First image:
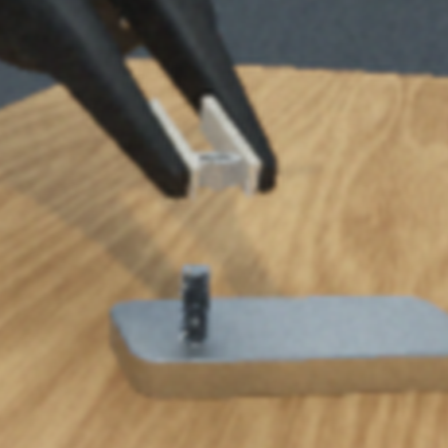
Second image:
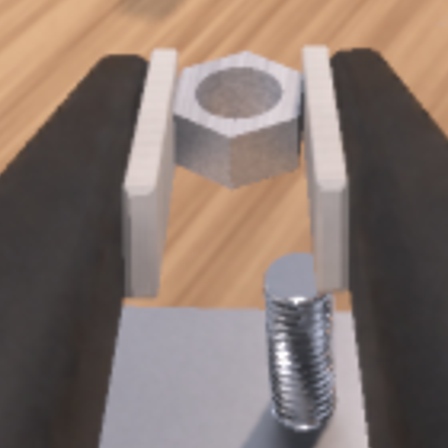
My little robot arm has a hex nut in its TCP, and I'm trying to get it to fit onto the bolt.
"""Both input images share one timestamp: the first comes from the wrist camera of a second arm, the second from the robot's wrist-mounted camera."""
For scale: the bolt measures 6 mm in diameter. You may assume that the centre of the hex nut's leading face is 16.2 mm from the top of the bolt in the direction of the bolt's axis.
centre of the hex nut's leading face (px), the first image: (214, 183)
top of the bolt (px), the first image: (196, 267)
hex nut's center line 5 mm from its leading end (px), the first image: (215, 158)
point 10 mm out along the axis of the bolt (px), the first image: (199, 217)
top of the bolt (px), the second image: (298, 275)
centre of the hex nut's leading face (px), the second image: (240, 146)
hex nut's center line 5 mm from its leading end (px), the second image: (239, 93)
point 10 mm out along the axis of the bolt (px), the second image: (294, 180)
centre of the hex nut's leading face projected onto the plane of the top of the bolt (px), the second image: (249, 304)
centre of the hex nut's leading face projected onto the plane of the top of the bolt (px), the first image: (211, 262)
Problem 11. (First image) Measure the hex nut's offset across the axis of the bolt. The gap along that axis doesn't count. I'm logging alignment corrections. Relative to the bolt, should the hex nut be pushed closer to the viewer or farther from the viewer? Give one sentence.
It should be pushed closer to the viewer.
